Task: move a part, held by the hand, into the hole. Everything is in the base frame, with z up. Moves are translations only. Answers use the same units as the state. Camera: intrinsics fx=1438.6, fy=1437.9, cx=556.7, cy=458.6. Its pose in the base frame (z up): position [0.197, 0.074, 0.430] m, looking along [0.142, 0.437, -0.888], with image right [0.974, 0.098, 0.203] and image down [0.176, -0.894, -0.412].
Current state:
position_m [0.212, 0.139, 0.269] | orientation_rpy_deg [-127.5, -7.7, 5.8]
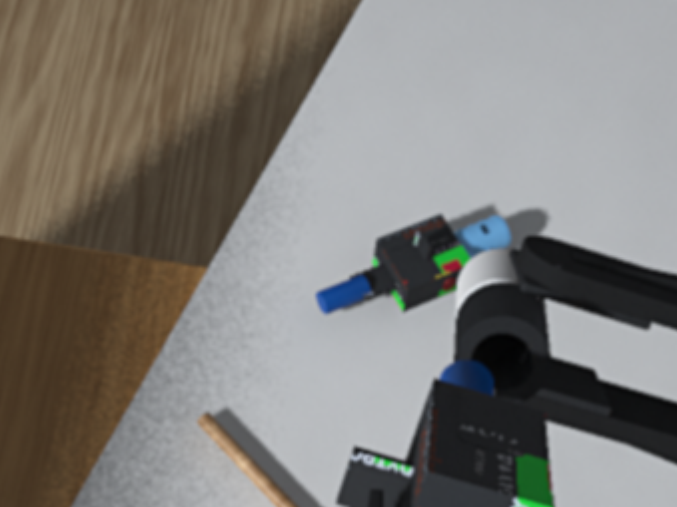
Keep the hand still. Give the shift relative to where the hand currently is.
[0.000, 0.000, 0.000]
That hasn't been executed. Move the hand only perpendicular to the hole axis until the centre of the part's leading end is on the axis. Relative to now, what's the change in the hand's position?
[0.005, 0.001, 0.001]
